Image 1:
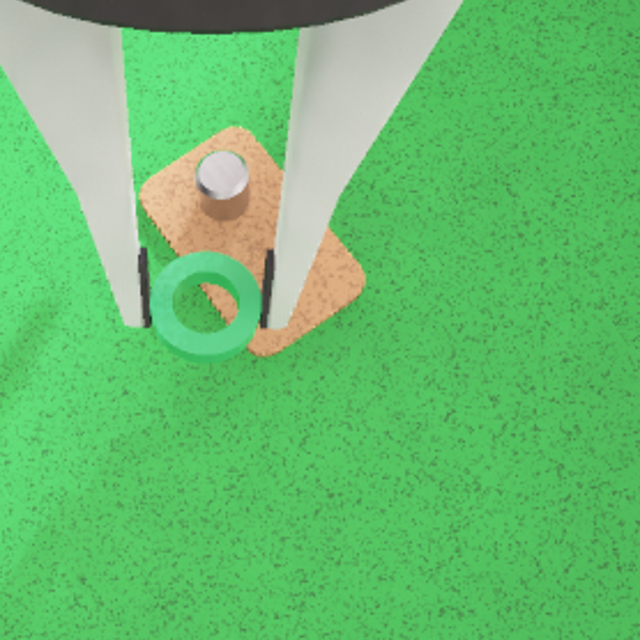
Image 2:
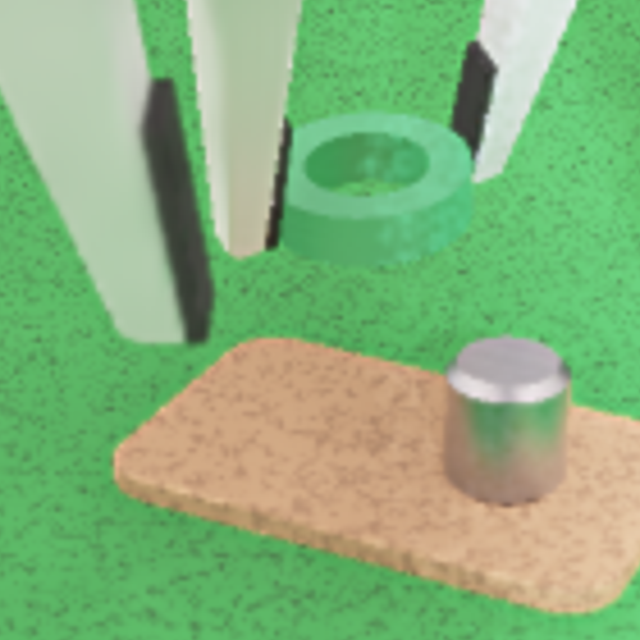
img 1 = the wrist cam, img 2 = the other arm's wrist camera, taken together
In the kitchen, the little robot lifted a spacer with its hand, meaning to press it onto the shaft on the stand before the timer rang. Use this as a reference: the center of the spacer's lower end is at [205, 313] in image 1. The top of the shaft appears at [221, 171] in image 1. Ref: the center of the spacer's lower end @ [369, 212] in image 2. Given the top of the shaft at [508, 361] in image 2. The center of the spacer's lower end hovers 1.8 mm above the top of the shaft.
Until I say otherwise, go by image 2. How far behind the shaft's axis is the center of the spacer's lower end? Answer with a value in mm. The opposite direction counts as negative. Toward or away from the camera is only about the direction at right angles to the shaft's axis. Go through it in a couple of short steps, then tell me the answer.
Image 2: leading end at [369, 212], shaft at [508, 361]
Image 1: leading end at [205, 313], shaft at [221, 171]
Let g be the gap along the axis, d the offset away from image 2's camera, and s the offset to the right in image 2
s ≈ -18.6 mm
In image 2 it looks 20.1 mm out along the axis: 0.88 g + 0.48 d + 0.02 s = 20.1
In image 1 it looks -36.0 mm out along the axis: 0.5 g - 0.69 d + 0.53 s = -36.0
Solving: g = 1.9 mm, d = 39.2 mm
Answer: 39.2
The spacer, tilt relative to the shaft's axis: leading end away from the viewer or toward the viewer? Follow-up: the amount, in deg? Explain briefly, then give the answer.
Leading end at [369, 212]
10 mm back along its center line: [366, 150]
If it were straight, that would be at [369, 146]
The difference has a component of 3.1 px toward the viewer
At about 2.9 px/mm, that's 3.1 / 2.9 = 1.1 mm
Its rear end leans asin(1.1 / 10) = 6° that way, so its leading end points away from the viewer
Answer: Away, 6°
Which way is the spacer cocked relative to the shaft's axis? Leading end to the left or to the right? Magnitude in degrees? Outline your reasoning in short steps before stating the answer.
Leading end at [369, 212]
10 mm back along its center line: [366, 150]
If it were straight, that would be at [369, 146]
The difference has a component of 3.2 px to the left
At about 7.29 px/mm, that's 3.2 / 7.29 = 0.4 mm
Its rear end leans asin(0.4 / 10) = 2° that way, so its leading end points to the right
Answer: Right, 2°
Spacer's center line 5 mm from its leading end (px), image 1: [205, 306]
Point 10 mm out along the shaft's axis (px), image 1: [218, 153]
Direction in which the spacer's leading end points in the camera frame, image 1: [0.02, 0.30, 0.95]
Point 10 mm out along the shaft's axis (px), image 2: [511, 290]
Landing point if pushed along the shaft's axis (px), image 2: [370, 224]
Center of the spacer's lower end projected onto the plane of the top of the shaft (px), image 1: [206, 315]
